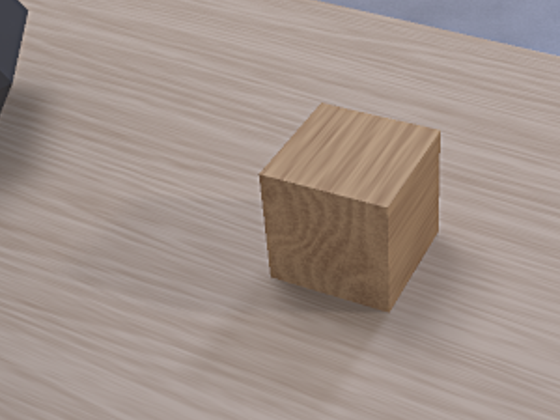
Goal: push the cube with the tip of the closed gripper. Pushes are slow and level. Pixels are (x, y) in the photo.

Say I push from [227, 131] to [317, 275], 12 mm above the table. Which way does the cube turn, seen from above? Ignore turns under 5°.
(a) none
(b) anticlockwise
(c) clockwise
b
